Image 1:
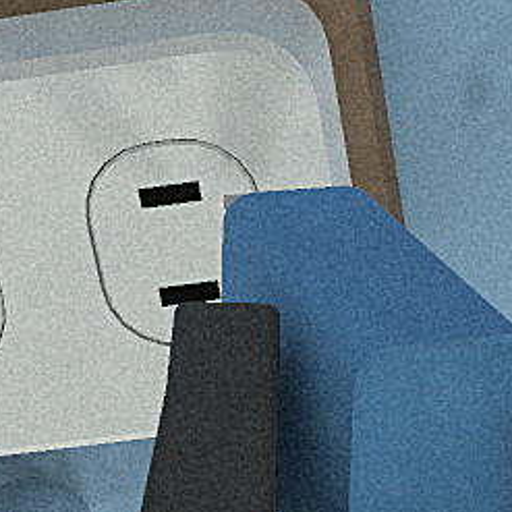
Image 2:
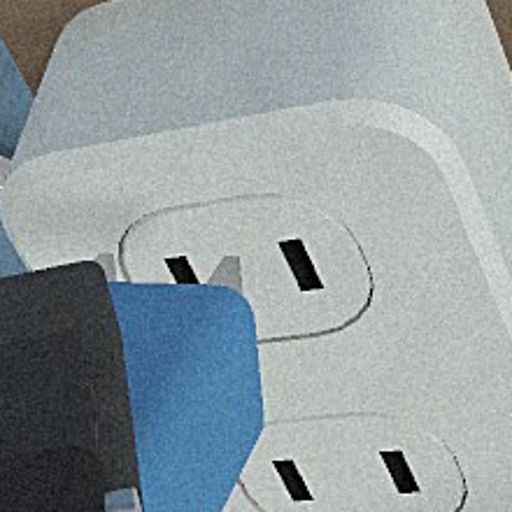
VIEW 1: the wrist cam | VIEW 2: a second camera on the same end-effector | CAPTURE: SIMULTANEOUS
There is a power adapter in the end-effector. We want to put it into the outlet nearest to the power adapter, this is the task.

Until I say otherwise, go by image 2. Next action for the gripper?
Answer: Tilt the power adapter's tail end 9 deg right and 19 deg farther from the camera, pivoting on its leading end. Turn it 11 deg counterclockwise, as seen from its tail end. Shift the power adapter 6.6 mm right and 7.4 mm farther from the camera. Then push it straight in.
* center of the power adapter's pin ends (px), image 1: (249, 252)
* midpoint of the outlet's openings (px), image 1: (180, 244)
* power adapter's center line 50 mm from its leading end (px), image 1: (411, 452)
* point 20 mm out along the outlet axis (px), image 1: (154, 313)
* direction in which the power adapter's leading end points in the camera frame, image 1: [-0.31, -0.27, 0.91]
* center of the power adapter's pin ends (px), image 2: (172, 282)
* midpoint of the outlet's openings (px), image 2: (243, 273)
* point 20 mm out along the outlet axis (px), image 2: (209, 418)
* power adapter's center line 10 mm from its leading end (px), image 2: (142, 325)
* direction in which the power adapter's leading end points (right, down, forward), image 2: [0.39, -0.36, 0.85]
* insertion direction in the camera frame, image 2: [0.28, -0.67, 0.69]
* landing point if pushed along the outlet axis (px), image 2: (192, 209)
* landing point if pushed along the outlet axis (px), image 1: (257, 219)
